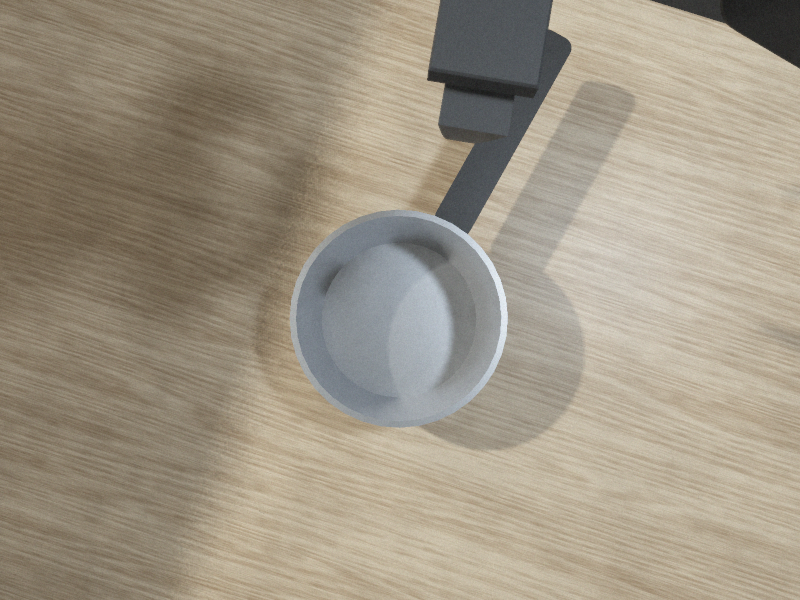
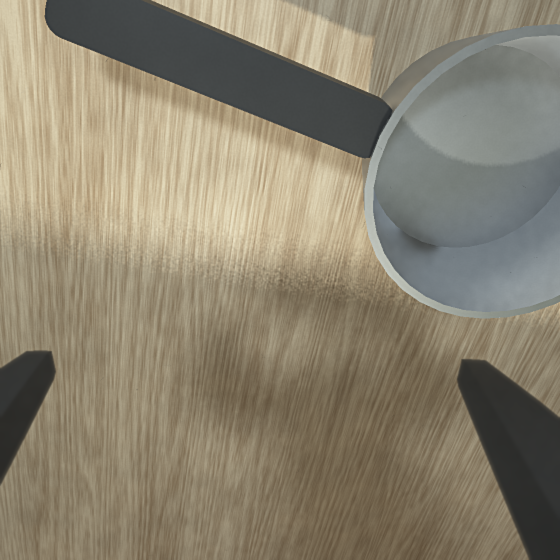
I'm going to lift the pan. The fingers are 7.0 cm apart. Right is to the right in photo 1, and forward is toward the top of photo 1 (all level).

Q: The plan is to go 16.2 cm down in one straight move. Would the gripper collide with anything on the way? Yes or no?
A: Yes
